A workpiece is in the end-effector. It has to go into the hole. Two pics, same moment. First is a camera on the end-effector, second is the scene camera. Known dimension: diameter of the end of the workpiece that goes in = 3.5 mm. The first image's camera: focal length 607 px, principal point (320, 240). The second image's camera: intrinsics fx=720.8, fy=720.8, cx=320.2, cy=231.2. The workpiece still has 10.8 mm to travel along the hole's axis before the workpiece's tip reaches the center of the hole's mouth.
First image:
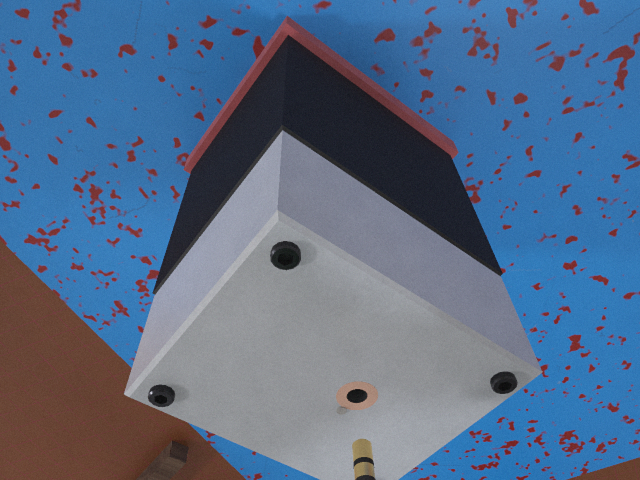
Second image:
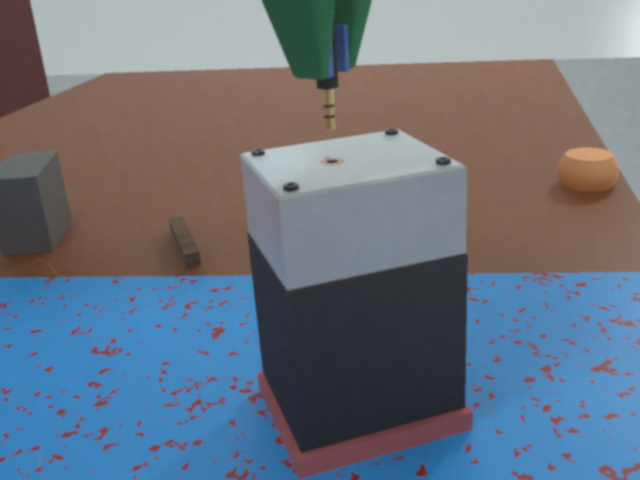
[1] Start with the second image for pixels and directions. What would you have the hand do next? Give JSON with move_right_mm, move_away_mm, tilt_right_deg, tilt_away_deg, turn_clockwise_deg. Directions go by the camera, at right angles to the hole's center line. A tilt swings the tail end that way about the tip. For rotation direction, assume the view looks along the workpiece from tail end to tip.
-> {"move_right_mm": 0.0, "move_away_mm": 0.0, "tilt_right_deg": 0, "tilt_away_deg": 0, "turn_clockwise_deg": 0}

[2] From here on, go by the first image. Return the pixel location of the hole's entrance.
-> (357, 395)

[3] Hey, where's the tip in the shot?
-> (361, 442)

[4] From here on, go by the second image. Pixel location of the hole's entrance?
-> (332, 161)

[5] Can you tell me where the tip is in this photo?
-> (330, 129)

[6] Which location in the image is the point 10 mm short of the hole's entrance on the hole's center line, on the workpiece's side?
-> (330, 132)

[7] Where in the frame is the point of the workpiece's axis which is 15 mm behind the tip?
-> (327, 83)

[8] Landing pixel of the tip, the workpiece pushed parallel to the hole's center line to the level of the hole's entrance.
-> (332, 161)

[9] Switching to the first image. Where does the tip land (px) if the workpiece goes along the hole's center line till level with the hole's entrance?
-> (357, 395)
